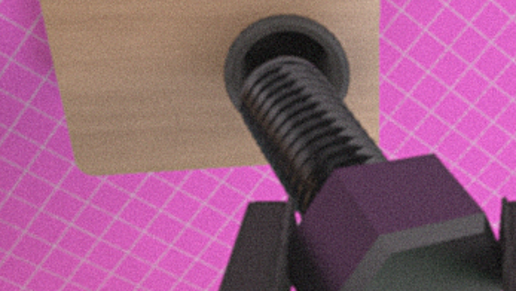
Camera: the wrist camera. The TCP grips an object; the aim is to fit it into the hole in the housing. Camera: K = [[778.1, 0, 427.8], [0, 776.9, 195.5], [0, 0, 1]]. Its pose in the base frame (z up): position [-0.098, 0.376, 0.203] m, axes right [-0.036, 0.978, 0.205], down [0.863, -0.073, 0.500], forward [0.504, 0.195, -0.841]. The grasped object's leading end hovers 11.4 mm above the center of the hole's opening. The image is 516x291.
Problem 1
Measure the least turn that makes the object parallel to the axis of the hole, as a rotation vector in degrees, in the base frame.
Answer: [16, -9, 0]

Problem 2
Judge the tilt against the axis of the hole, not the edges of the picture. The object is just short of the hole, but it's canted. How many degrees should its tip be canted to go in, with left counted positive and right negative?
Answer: -16°

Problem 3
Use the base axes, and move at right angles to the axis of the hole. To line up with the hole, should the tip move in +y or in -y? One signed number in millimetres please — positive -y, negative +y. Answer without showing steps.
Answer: -2

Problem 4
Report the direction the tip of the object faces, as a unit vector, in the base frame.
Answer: [-0.15, -0.28, -0.95]

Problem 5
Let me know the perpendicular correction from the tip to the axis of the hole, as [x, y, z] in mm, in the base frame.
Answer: [0.7, 2.0, 0.0]

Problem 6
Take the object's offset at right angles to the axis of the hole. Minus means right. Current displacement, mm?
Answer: 2 mm

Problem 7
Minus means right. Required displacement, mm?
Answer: -2 mm

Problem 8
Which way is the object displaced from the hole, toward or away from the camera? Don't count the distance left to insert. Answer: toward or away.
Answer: toward

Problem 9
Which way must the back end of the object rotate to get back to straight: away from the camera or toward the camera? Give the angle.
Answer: Toward the camera, 10°

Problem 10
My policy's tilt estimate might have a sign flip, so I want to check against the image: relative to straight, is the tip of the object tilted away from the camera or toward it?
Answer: The tip is tilted toward the camera.

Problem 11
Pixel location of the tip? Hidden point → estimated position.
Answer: (281,95)

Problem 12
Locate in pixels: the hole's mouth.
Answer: (288,78)

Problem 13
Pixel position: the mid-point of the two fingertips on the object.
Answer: (398,216)

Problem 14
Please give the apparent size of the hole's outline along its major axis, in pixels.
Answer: 94

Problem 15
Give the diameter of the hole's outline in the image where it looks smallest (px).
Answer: 87

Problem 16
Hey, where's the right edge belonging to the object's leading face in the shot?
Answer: (320,85)

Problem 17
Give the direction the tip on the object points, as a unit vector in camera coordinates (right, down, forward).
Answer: [-0.46, -0.58, 0.67]

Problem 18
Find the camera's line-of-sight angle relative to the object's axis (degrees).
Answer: 36

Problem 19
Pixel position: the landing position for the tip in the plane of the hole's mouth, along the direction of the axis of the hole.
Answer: (279,75)
